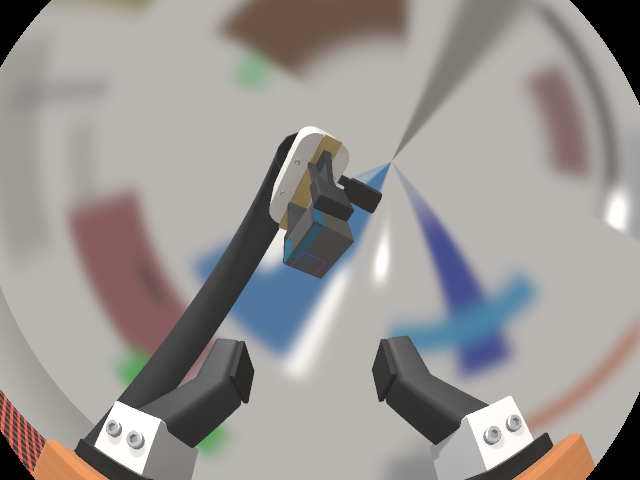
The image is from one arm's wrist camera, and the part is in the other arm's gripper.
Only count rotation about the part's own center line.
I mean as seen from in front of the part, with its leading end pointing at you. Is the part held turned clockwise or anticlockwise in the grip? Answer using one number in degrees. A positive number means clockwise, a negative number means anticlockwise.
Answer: 5

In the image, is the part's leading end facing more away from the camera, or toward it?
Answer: Toward
